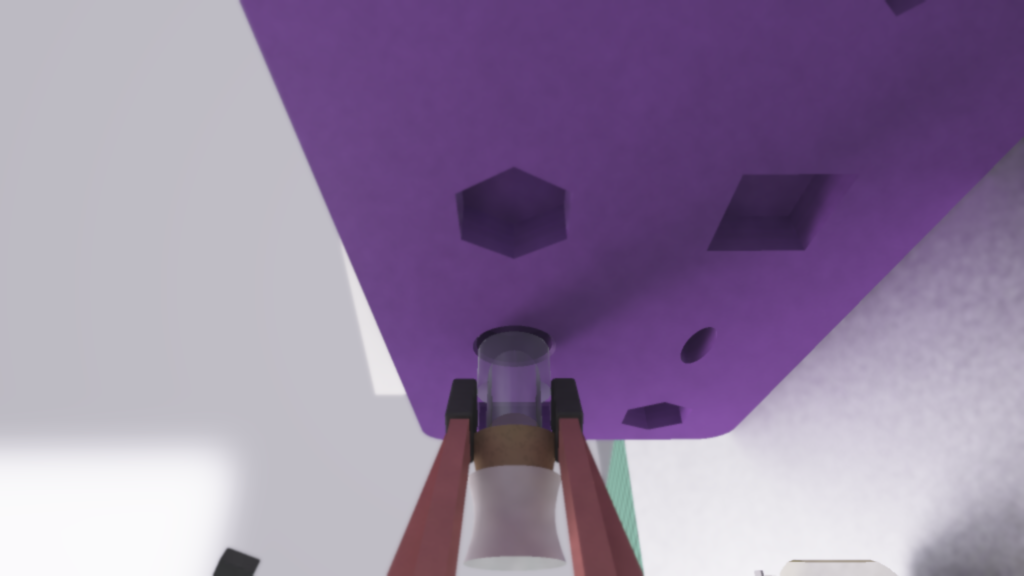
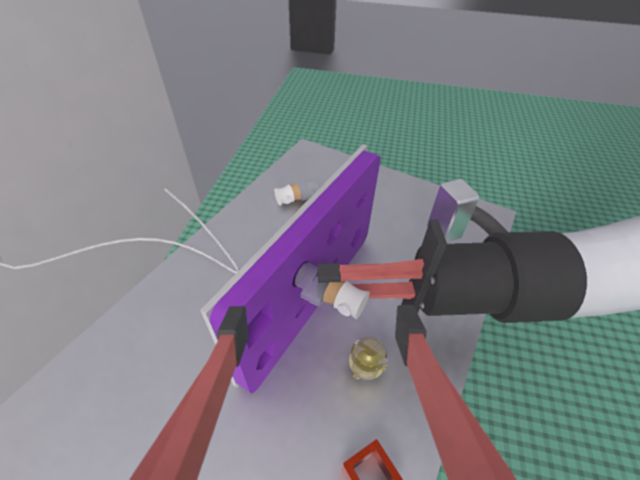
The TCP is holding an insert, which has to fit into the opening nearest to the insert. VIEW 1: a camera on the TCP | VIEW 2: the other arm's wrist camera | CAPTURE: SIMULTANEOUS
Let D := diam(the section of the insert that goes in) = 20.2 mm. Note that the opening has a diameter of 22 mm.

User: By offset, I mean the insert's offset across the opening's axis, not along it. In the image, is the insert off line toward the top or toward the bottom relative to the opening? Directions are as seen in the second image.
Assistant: Toward the top
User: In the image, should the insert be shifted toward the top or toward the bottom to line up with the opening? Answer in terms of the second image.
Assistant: Toward the bottom
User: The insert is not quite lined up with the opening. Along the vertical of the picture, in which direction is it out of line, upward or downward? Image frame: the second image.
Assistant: Upward
